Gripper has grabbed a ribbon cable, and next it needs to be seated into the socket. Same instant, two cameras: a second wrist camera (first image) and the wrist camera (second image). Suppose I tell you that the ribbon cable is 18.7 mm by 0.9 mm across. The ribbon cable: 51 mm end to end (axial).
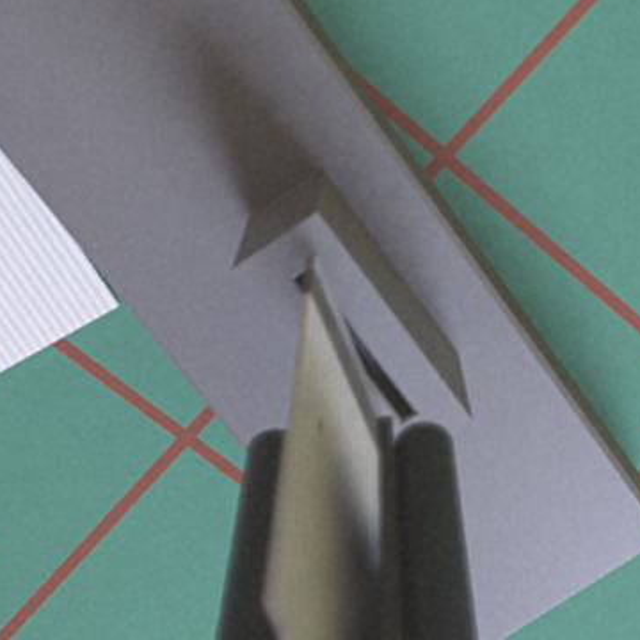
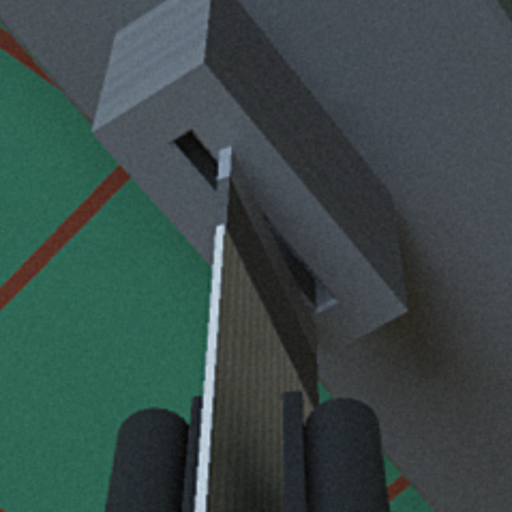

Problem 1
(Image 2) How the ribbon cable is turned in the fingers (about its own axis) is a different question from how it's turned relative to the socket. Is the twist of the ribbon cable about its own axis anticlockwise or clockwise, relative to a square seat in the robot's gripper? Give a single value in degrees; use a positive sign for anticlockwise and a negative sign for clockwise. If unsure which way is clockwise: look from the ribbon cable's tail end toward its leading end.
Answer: 19
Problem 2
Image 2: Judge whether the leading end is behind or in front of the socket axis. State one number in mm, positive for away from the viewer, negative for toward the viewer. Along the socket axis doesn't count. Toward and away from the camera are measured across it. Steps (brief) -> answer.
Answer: Image 2: leading end at (269, 241), socket at (256, 225)
Image 1: leading end at (344, 334), socket at (355, 347)
Let g be the gap along the axis, d the offset away from image 2's camera, and s the offset to the right in image 2
s ≈ 1.1 mm
In image 2 it looks 1.3 mm out along the axis: 0.58 g + 0.81 d - 0.01 s = 1.3
In image 1 it looks -1.3 mm out along the axis: 0.43 g - 0.9 d - 0.02 s = -1.3
Solving: g = 0.2 mm, d = 1.5 mm
=> 1.5
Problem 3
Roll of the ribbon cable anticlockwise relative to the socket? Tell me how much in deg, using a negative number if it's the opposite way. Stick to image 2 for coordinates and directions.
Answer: -14
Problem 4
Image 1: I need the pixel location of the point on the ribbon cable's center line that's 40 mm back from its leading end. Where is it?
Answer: (338, 602)
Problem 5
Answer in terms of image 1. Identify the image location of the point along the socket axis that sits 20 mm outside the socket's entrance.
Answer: (355, 453)
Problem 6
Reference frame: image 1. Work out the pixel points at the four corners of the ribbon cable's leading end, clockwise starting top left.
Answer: (306, 255), (315, 252), (381, 410), (373, 413)
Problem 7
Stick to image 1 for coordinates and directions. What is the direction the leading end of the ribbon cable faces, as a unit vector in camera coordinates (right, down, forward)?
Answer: [-0.05, -0.21, 0.98]
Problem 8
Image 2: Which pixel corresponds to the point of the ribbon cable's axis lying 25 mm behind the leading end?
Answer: (266, 485)
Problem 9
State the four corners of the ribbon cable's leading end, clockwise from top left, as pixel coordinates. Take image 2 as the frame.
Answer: (220, 150), (231, 146), (316, 327), (305, 330)
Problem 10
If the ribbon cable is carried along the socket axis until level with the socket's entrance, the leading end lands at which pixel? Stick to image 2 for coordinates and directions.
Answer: (269, 240)
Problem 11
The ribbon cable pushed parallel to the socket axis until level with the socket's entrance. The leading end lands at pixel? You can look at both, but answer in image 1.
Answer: (344, 334)
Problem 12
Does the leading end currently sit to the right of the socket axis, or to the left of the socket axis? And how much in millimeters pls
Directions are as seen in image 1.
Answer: left, 1.1 mm
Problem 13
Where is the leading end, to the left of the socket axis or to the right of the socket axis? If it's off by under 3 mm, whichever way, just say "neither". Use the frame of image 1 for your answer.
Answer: neither
